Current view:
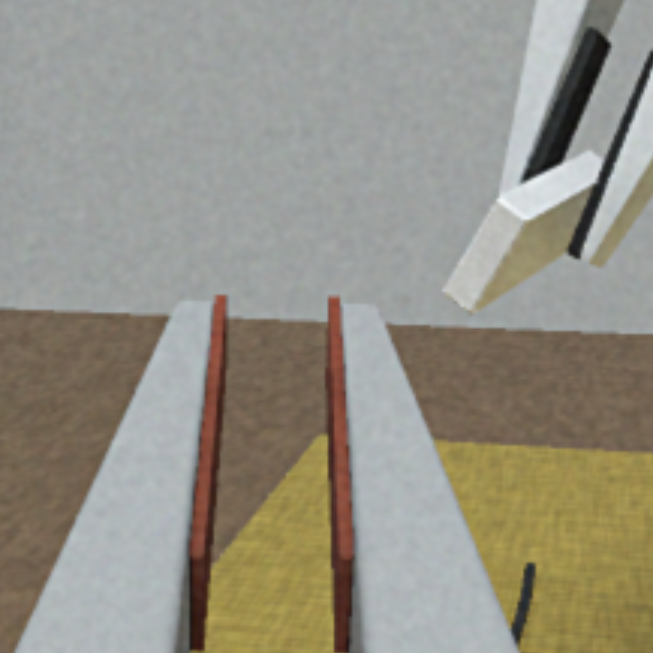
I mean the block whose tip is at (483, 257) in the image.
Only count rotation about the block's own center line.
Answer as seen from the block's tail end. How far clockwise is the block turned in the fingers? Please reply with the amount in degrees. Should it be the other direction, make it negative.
-14
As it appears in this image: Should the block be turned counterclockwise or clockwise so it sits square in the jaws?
Counterclockwise
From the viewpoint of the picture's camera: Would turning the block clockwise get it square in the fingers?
No
